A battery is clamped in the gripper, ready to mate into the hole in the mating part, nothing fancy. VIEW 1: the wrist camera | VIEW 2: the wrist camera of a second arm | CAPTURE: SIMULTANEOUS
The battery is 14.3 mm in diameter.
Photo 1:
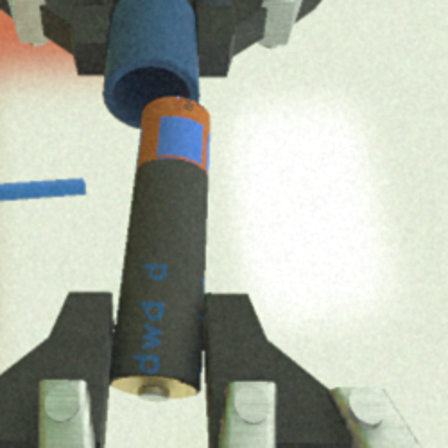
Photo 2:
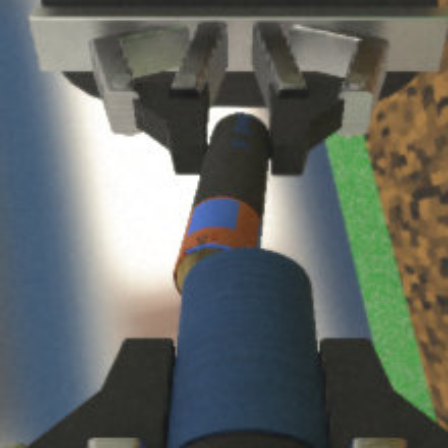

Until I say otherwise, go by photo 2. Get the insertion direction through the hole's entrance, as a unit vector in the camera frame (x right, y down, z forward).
[0.00, 0.55, -0.84]
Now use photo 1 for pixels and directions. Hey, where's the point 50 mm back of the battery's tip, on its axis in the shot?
(154, 388)
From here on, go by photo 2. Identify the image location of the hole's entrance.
(247, 289)
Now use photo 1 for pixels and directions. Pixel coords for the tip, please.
(176, 116)
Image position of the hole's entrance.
(151, 96)
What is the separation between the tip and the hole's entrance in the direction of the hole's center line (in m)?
0.004 m
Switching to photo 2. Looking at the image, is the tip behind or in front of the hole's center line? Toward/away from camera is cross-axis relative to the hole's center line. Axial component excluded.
behind
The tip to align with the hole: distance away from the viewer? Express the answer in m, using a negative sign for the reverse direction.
-0.002
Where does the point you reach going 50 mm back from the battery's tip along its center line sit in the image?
(240, 138)
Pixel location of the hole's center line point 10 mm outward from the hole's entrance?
(247, 241)
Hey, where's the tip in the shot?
(215, 280)
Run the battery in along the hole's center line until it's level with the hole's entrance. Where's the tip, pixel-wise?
(214, 298)
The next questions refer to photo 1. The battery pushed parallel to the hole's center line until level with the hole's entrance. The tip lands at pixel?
(176, 104)
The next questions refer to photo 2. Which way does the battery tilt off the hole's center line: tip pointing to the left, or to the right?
left
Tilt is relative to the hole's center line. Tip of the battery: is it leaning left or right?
Left.
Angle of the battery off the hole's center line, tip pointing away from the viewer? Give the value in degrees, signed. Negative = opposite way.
-12
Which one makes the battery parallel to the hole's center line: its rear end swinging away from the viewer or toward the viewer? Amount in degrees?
toward, 12 degrees
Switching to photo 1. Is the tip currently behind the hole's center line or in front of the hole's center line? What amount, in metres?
behind, 0.002 m
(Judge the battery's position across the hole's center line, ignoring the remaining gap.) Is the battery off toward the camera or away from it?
away
